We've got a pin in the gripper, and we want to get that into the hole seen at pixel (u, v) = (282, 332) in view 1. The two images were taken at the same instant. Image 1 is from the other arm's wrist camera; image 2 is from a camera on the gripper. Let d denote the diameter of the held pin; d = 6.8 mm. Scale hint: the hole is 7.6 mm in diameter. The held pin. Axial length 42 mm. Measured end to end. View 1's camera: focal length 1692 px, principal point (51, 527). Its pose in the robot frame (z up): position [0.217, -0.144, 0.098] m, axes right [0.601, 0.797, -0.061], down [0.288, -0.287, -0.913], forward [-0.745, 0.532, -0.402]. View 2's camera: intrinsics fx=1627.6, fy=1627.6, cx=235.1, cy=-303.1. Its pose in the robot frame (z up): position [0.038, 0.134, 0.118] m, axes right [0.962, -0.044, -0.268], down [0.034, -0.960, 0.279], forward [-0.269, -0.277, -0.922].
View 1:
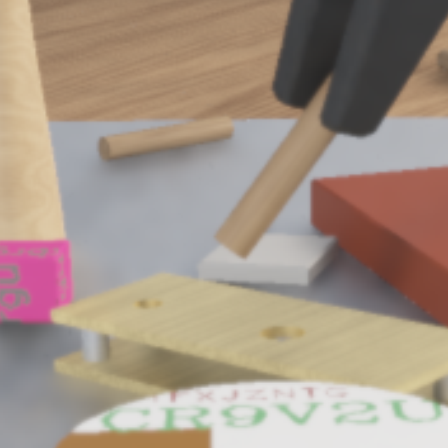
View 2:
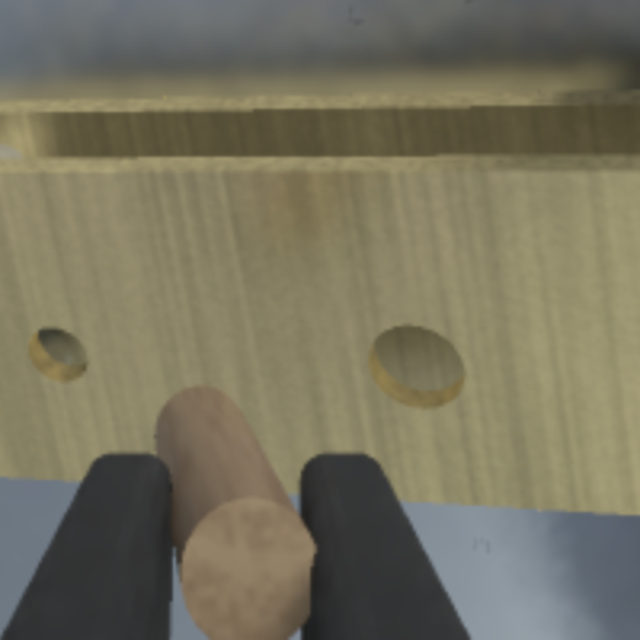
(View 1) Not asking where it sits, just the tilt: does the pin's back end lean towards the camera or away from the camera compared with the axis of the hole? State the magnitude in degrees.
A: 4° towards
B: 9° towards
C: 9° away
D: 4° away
C
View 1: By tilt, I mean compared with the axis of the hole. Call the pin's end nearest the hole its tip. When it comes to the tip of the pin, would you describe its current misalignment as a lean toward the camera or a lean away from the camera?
Toward
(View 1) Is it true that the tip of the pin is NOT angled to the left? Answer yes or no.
no
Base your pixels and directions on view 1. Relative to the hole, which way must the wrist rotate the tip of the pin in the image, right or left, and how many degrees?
Right, 37 degrees
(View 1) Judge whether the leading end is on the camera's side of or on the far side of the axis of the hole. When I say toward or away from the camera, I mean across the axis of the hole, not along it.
far side
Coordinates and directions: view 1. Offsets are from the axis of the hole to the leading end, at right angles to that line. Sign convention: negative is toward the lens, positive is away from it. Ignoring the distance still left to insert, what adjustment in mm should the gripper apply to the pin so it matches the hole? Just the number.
-10.9
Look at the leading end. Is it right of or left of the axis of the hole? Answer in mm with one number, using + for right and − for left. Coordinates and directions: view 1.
-8.8
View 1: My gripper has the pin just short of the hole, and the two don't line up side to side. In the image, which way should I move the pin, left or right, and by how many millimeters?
Right, 8.8 mm
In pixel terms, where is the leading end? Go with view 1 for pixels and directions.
(229, 248)
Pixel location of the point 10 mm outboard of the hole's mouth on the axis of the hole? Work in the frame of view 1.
(282, 275)
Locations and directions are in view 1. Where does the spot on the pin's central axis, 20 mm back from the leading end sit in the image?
(300, 150)
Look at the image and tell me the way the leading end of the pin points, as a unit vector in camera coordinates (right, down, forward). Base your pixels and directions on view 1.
[-0.57, 0.78, 0.28]
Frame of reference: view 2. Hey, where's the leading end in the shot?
(200, 435)
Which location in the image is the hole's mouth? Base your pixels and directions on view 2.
(416, 367)
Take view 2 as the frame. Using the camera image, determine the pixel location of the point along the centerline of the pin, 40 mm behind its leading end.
(246, 564)
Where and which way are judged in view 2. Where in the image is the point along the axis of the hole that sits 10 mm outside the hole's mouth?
(393, 458)
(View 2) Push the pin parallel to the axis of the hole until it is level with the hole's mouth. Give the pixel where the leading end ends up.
(243, 331)
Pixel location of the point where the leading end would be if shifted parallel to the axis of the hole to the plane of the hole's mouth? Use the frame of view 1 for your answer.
(230, 315)
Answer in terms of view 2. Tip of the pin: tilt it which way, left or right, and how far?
9° to the right
